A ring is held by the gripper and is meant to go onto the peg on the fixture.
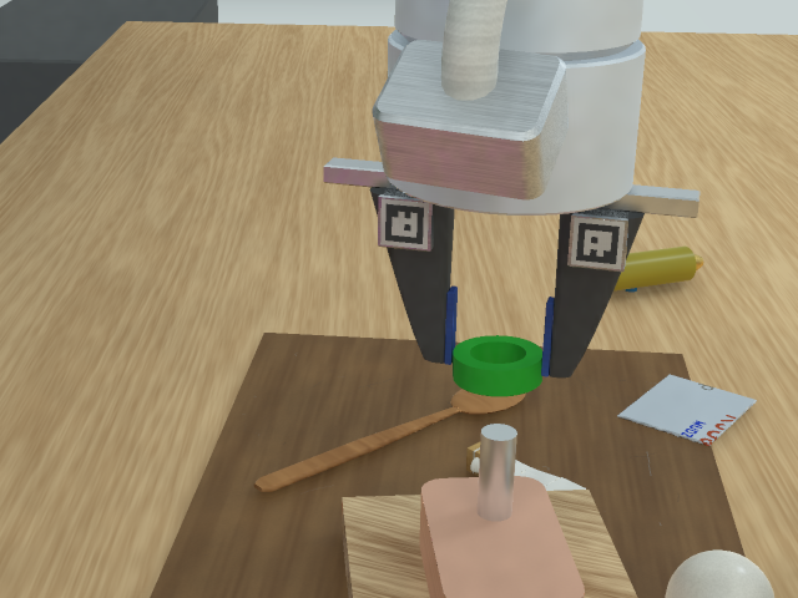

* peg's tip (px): x=499, y=432
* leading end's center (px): x=497, y=378
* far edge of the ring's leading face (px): x=498, y=360
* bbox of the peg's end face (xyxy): [481, 423, 517, 440]
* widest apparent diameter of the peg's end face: 36 px
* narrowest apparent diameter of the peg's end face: 17 px
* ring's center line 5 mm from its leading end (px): x=497, y=364
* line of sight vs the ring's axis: 65.8°
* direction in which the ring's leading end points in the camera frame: [0.01, 0.94, 0.35]
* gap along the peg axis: 21.9 mm
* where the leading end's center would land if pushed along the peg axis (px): x=494, y=437
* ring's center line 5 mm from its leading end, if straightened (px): x=498, y=364
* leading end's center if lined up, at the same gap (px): x=502, y=373
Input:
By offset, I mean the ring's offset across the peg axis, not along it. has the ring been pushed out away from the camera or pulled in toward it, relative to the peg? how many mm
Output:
pulled in toward the camera, 3.7 mm
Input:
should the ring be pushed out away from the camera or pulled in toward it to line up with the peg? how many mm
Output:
pushed out away from the camera, 3.7 mm
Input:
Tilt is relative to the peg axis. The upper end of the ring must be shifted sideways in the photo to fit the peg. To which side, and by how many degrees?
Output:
Right, 2.2°
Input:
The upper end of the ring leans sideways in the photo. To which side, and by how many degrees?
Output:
Left, 2.2°
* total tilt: 2.6°
